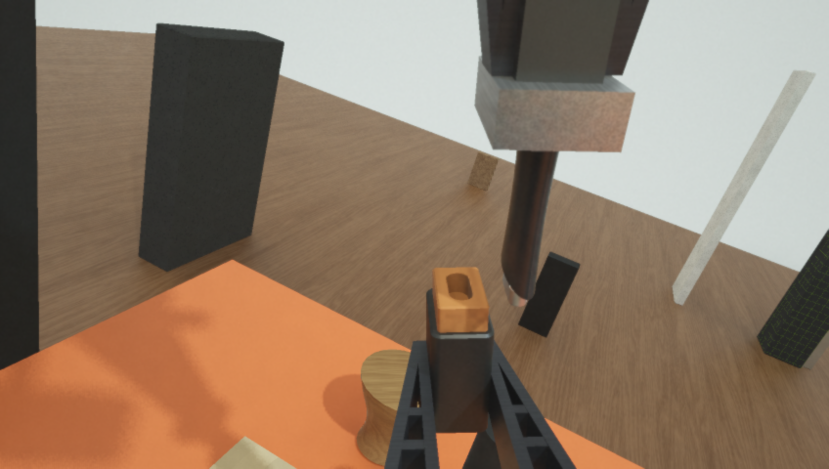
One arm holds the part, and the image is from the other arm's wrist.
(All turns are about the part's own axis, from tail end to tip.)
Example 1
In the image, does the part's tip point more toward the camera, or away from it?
away
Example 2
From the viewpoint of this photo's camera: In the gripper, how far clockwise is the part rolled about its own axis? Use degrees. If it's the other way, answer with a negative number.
1.3
